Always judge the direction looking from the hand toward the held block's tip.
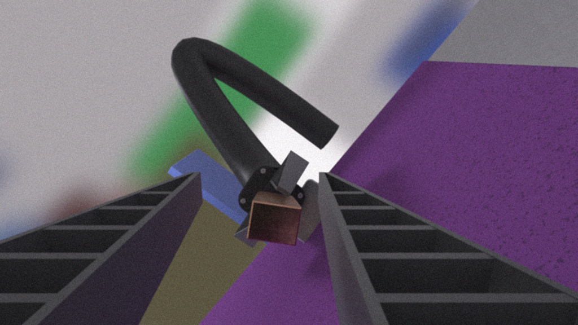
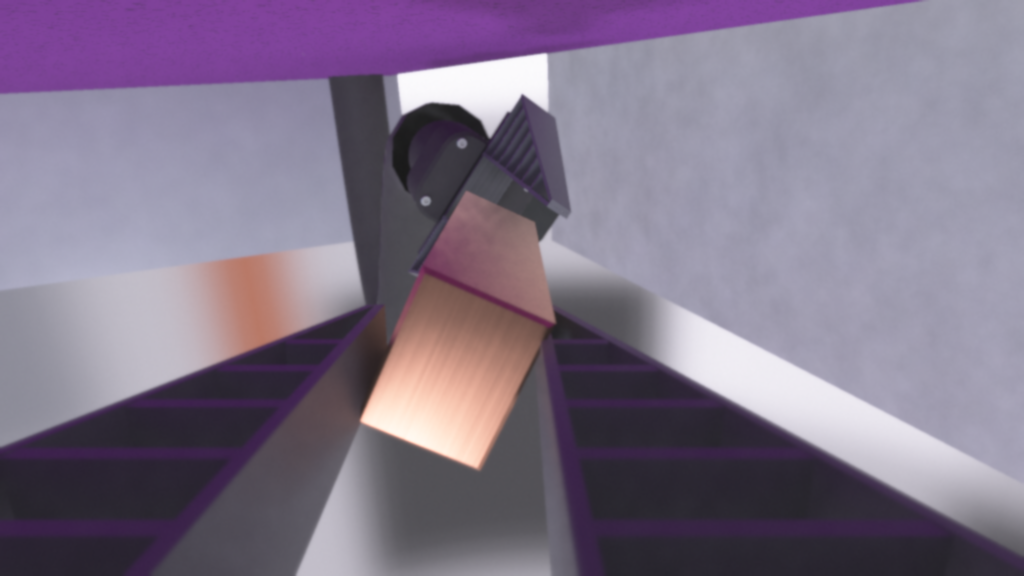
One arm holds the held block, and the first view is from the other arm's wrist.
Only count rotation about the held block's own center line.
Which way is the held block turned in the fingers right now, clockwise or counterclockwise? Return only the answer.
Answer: clockwise
